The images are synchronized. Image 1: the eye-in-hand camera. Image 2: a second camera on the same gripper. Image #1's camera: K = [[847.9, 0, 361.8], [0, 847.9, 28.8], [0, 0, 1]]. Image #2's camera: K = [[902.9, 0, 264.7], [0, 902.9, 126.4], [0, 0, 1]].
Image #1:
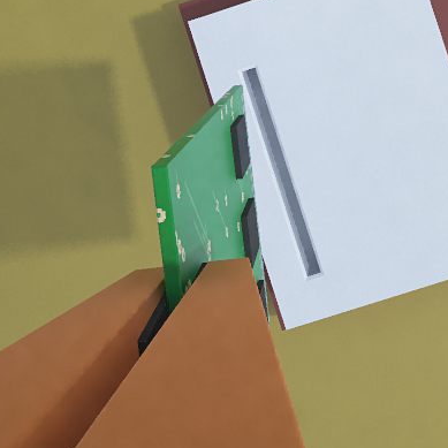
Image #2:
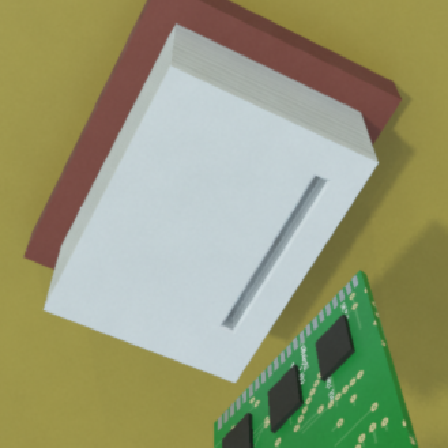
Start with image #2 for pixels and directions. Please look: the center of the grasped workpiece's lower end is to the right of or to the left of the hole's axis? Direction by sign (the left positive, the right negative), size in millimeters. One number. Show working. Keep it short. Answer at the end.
Leading end at [288, 350], hole at [272, 257]
Gap along the axis ≈ 35.6 mm
Pushed straight in, it lands at [277, 252]
Its miss has a component of 4.8 px to the right
Scale that way ≈ 4.19 px/mm
Offset = 4.8 / 4.19 = 1.1 mm
Final answer: -1.1
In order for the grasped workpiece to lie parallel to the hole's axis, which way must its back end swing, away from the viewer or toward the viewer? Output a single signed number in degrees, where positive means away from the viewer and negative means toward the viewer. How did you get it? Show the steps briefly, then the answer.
If it were straight, the grasped workpiece would be seen about 40° from end-on
It's seen about 34° from end-on
Its back end leans 40 - 34 = 6° toward the viewer, so its leading end points away from the viewer
Final answer: 6
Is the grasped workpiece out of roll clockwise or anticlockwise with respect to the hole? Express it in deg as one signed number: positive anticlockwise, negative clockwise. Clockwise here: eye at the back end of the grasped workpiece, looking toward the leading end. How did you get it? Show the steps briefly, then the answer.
Across its leading end, its midline runs from [218, 423] to [361, 272]
Matched to the hole, that would run from [237, 432] to [342, 261]
So it's rolled about 12° clockwise
Final answer: -12
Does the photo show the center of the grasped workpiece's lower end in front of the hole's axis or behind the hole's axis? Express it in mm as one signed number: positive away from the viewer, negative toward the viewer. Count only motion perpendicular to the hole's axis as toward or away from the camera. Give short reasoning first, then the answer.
Image #2: leading end at [288, 350], hole at [272, 257]
Image #1: leading end at [252, 212], hole at [280, 172]
Let g be the gap along the axis, d the offset away from image #2's camera, and s the offset to the right in image #2
s ≈ 1.1 mm
In image #2 it looks 18.8 mm out along the axis: 0.56 g + 0.83 d = 18.8
In image #1 it looks 1.2 mm across the axis (right is positive): -1.0 d + 0.08 s = 1.2
Solving: g = 35.2 mm, d = -1.1 mm
Final answer: -1.1
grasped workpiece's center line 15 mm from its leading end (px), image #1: [243, 237]
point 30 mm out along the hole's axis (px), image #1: [257, 197]
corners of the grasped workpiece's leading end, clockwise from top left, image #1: [233, 87], [242, 86], [271, 334], [262, 335]
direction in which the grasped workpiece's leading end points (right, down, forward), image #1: [-0.03, -0.05, 1.00]
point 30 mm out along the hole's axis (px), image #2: [281, 337]
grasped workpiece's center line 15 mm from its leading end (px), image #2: [293, 395]
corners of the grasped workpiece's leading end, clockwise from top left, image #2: [358, 270], [364, 275], [221, 425], [215, 421]
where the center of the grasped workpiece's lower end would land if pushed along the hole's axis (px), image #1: [281, 179]
